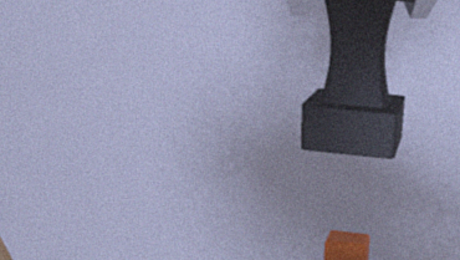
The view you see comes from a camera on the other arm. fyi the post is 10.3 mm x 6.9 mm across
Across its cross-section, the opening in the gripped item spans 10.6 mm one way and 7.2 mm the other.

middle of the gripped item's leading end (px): [353, 143]
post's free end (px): [347, 236]
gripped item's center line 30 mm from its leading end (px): [360, 11]
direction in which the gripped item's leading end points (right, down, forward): [-0.05, 0.93, 0.36]
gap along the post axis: 24.5 mm
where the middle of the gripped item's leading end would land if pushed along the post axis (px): [348, 236]
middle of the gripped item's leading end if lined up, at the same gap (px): [352, 142]
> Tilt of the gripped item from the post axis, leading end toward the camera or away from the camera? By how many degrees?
toward, 0.1 degrees
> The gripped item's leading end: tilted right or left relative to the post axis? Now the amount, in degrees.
right, 0.1 degrees
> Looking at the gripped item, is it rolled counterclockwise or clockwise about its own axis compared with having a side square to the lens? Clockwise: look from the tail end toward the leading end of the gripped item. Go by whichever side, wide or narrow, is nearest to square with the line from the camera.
clockwise
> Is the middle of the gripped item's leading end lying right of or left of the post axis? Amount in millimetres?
right, 0.1 mm
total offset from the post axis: 0.1 mm
